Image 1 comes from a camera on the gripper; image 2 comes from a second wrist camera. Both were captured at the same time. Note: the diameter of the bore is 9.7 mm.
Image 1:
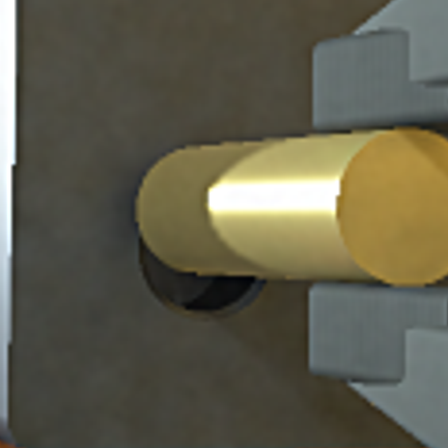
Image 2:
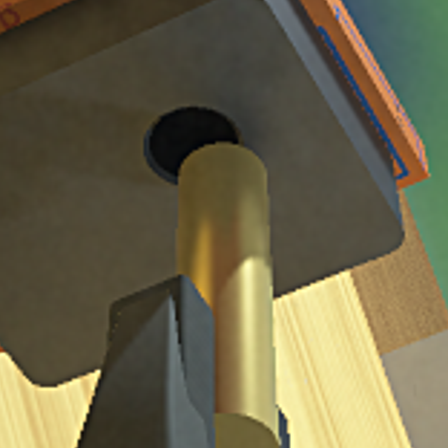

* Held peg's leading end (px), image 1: (197, 209)
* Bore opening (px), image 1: (207, 249)
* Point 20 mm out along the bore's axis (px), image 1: (303, 252)
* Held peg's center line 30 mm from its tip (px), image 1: (355, 207)
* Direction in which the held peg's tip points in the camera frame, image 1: [-0.35, 0.02, 0.94]
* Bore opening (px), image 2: (193, 147)
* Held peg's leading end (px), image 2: (222, 178)
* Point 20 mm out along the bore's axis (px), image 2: (193, 272)
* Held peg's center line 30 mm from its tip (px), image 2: (225, 384)
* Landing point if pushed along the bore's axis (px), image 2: (222, 160)
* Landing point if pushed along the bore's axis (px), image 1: (183, 210)

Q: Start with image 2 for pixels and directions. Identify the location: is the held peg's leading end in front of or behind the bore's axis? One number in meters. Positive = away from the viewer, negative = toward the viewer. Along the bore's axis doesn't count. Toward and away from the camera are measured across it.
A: 0.002

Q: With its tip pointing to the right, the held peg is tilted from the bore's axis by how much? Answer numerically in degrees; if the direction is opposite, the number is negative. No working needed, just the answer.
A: 0

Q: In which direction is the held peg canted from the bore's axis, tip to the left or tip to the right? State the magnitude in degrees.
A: 0 degrees

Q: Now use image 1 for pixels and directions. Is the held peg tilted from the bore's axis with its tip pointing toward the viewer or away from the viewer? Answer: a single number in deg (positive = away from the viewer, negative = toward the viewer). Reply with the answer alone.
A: 0
